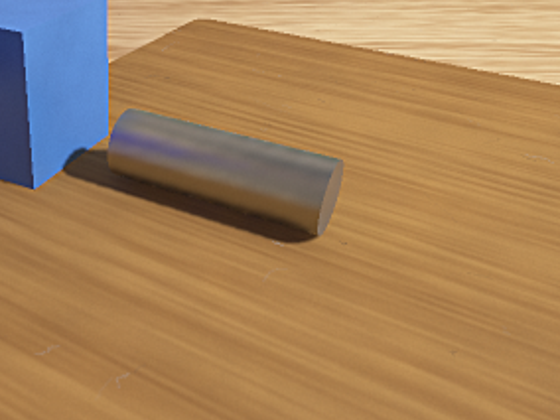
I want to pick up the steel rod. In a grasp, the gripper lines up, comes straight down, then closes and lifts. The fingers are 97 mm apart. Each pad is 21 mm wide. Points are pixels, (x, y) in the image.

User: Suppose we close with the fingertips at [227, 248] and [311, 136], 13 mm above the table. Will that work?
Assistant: Yes
